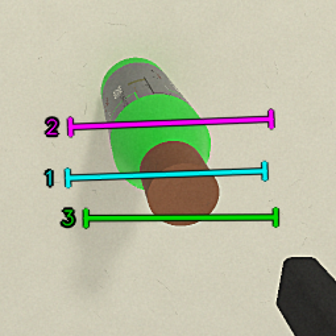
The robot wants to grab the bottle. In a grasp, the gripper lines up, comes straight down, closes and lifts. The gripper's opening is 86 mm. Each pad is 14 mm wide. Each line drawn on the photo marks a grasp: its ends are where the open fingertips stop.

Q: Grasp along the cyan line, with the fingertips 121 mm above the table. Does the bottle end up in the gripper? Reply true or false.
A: true
